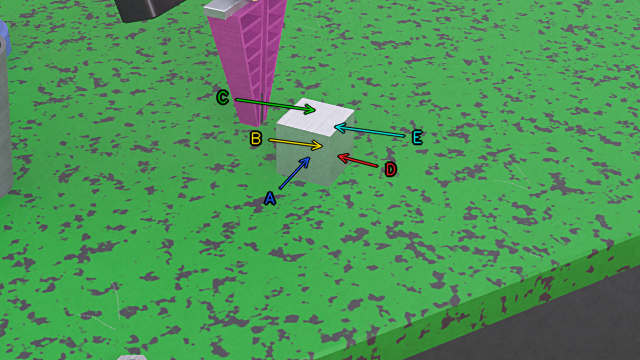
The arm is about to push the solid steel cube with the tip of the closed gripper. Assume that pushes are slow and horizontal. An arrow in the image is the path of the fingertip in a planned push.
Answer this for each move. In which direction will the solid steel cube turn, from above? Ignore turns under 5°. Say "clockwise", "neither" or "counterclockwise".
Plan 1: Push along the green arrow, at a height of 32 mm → clockwise
